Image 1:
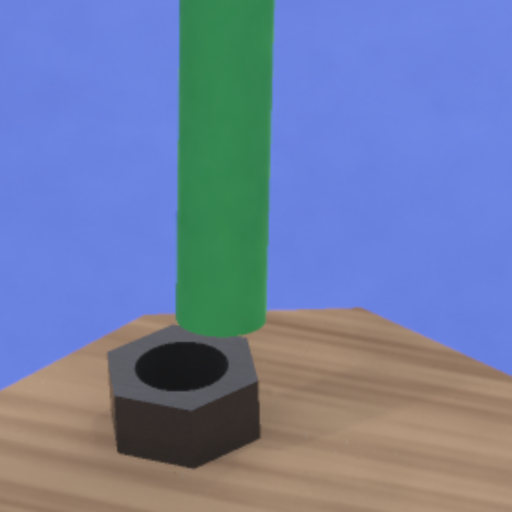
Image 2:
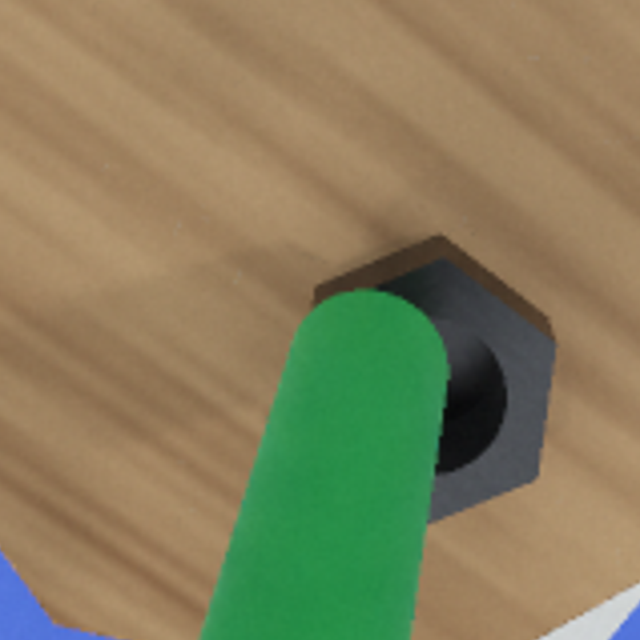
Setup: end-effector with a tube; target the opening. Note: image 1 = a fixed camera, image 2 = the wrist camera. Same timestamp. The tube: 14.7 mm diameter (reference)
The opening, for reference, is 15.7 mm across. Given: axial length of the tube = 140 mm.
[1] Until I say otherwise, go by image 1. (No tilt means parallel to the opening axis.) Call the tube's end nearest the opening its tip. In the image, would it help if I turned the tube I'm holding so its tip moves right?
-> Yes
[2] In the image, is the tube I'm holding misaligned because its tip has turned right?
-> No
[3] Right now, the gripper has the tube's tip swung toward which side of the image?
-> Left
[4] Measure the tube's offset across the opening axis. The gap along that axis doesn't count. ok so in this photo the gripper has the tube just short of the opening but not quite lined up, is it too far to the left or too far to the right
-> too far to the right
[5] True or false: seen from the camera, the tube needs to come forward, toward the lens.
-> False
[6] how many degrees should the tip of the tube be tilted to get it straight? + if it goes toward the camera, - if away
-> -6.5°
